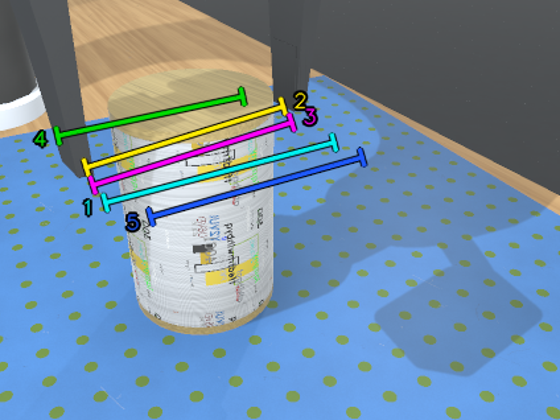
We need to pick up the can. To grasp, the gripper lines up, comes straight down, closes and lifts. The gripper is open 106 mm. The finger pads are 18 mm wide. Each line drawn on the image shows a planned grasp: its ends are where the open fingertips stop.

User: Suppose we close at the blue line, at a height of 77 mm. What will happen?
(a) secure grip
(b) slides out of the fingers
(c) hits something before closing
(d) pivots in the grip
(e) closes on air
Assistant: b
